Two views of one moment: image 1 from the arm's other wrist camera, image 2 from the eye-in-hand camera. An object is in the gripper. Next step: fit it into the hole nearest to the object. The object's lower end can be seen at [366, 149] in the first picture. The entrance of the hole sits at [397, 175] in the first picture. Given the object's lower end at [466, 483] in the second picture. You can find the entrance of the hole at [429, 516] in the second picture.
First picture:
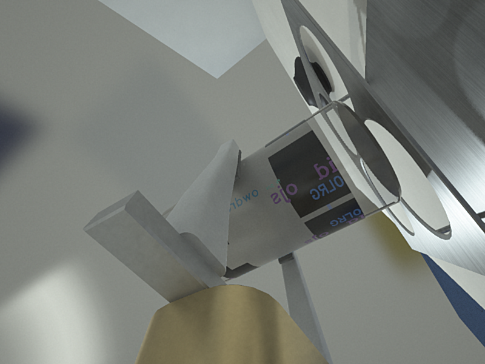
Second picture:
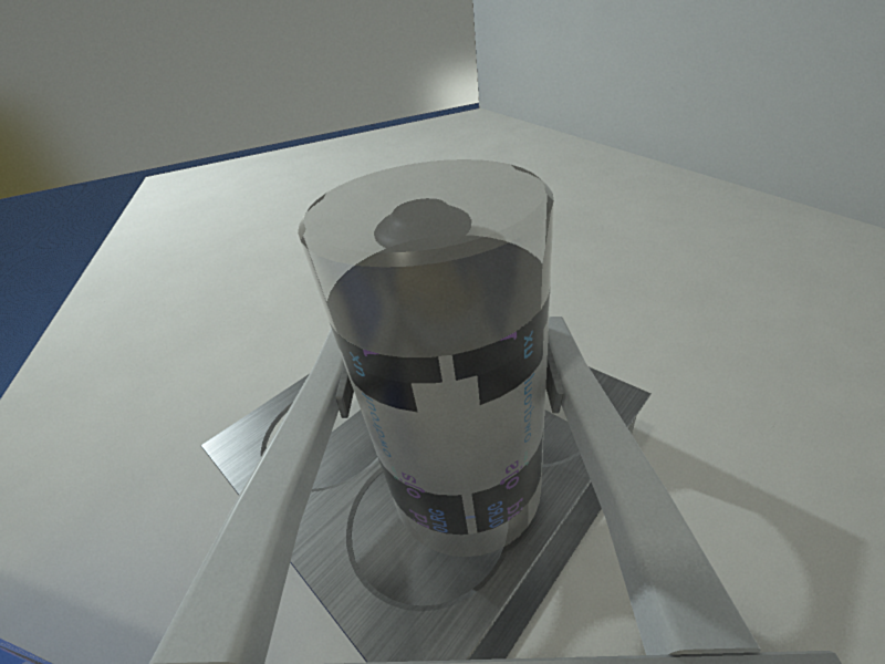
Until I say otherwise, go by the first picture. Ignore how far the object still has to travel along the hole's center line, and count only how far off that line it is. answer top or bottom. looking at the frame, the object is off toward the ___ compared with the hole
top

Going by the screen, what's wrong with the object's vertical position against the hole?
It's high

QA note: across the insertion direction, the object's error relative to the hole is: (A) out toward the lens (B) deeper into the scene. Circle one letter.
A

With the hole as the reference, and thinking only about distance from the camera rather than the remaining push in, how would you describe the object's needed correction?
Further from the camera

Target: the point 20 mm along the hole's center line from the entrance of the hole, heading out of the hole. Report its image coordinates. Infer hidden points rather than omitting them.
[360, 194]

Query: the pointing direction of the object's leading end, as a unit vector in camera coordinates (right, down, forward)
[0.81, -0.50, -0.30]

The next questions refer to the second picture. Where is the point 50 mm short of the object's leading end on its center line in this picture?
[455, 405]

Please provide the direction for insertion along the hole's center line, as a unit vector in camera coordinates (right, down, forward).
[0.11, 0.78, 0.61]

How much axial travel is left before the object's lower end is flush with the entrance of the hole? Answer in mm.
6 mm

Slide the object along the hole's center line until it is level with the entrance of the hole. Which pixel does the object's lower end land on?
[468, 490]

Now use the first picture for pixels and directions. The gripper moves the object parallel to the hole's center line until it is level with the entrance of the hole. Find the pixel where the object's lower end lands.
[376, 143]

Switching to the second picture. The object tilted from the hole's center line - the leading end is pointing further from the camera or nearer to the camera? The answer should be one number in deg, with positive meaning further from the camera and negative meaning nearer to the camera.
0

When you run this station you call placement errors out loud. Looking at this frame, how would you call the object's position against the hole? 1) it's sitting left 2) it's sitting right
2

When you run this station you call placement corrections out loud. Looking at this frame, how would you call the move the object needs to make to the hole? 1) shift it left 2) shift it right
1
